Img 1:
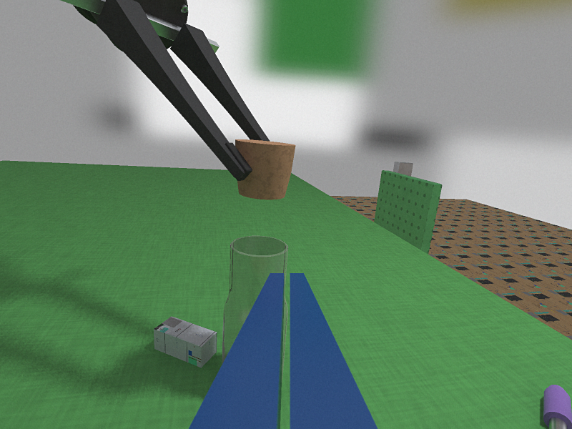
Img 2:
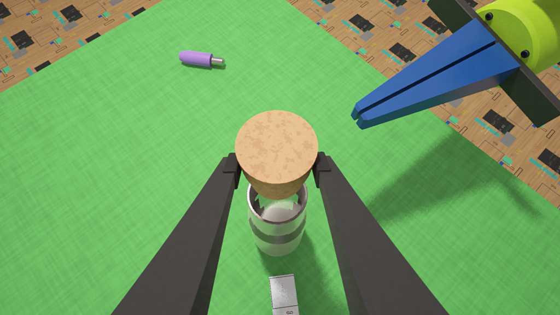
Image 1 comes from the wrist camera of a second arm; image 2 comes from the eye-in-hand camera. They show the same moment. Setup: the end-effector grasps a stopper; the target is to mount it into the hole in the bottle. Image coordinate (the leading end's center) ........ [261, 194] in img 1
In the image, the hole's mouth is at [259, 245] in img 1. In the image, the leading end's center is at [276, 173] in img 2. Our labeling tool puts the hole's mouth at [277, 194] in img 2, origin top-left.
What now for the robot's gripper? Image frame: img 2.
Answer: It's lined up and straight, so guide it straight in.
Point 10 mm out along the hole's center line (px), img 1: [260, 229]
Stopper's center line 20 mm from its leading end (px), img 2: [276, 155]
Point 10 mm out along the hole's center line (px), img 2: [277, 188]
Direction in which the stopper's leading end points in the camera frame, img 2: [0.00, 0.44, 0.90]
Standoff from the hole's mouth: 3.19 cm
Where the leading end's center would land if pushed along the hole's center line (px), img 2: [277, 194]
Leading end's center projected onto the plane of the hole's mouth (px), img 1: [259, 244]
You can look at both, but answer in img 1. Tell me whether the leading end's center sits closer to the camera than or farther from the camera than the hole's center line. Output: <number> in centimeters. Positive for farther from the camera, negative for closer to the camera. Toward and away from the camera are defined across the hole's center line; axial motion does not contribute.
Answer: 0.01
